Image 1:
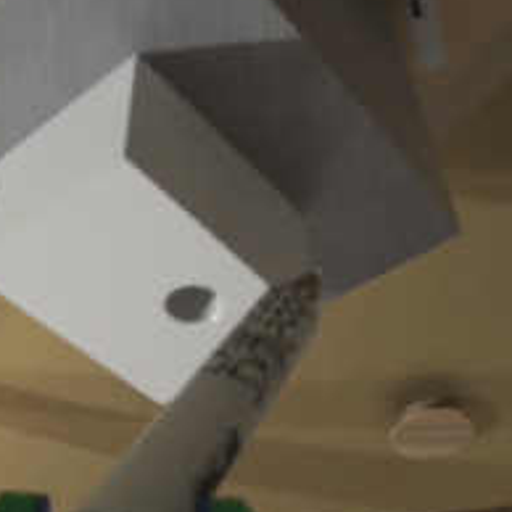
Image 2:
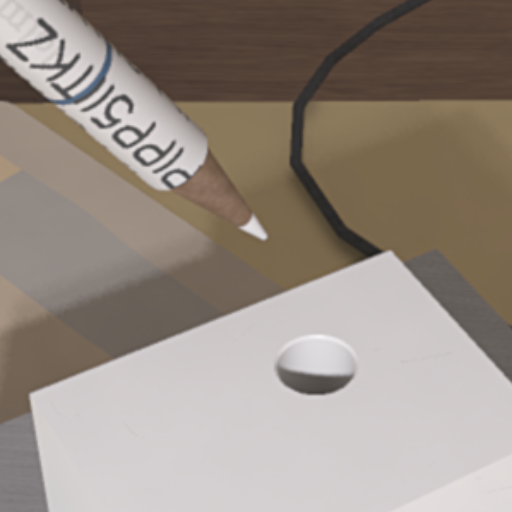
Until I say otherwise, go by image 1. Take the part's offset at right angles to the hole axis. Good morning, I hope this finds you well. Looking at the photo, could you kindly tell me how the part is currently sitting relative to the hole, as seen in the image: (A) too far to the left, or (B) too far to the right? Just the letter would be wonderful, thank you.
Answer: B
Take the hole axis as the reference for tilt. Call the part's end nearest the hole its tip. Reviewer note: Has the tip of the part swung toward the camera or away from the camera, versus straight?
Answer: The tip has swung 29° away from the camera.
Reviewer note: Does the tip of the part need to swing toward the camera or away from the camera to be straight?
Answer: The tip needs to swing 29° toward the camera.
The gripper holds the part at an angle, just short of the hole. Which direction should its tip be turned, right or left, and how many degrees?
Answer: Left, 17 degrees
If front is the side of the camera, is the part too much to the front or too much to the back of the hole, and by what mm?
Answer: Too much to the front, 12 mm.
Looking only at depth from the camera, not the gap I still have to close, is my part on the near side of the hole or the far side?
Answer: It's on the near side.
